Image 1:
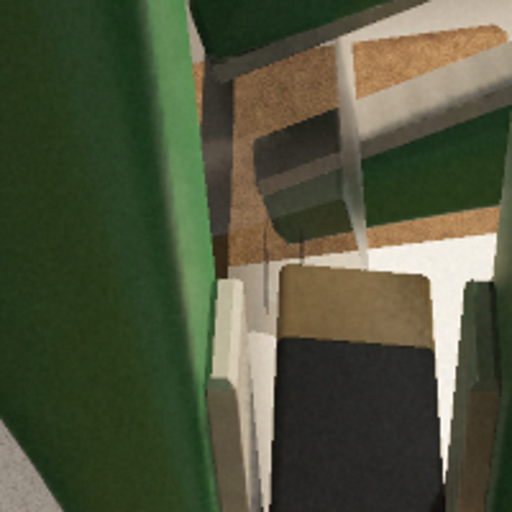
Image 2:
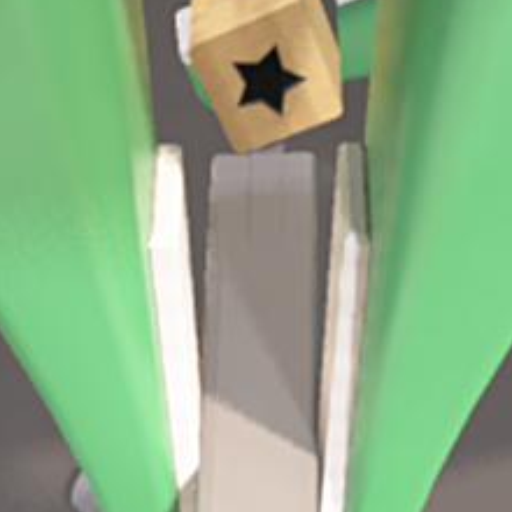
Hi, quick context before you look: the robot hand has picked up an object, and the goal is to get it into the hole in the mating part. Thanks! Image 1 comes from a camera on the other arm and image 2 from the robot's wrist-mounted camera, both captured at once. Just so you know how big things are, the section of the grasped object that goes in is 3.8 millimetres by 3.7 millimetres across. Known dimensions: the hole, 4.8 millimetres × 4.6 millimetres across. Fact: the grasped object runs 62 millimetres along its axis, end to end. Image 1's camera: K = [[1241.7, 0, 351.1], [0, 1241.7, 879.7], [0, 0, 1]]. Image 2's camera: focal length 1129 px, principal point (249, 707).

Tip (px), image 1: (284, 323)
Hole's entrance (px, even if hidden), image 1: (349, 335)
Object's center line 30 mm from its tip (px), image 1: (281, 77)
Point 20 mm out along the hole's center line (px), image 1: (348, 147)
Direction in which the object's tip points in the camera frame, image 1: [0.04, 0.84, -0.54]
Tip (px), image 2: (267, 163)
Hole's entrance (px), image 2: (266, 82)
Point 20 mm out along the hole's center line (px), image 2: (265, 286)
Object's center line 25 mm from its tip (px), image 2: (261, 442)
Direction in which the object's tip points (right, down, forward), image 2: [0.02, -0.90, 0.44]
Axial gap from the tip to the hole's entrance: 2.8 mm
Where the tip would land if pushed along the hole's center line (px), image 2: (267, 137)
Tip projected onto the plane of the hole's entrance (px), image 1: (283, 353)
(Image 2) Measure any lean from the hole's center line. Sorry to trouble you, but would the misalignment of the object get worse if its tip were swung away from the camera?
No
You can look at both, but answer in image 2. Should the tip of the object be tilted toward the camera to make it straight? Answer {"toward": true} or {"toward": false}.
{"toward": false}
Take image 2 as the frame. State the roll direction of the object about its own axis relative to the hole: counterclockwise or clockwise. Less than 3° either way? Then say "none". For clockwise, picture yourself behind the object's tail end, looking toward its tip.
Clockwise
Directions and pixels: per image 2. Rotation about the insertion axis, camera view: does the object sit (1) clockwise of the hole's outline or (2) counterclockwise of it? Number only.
1
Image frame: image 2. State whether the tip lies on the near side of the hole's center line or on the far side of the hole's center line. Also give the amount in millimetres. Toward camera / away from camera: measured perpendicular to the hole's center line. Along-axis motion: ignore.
Far side, 4.1 mm
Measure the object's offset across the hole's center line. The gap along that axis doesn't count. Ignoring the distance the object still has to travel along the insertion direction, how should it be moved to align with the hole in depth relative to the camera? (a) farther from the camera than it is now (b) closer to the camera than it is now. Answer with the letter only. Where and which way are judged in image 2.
b
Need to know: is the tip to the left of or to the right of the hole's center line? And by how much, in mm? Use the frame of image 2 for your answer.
Right, 0.1 mm
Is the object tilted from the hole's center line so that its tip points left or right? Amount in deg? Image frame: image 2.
Right, 1°
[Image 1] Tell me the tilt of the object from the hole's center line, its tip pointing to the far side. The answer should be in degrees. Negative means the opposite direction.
-1
